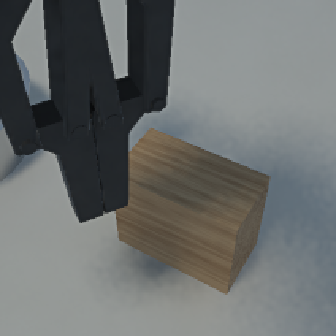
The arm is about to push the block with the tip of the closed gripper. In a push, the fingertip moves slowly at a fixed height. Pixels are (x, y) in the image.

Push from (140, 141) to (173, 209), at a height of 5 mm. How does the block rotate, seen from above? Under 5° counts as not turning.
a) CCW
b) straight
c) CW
a
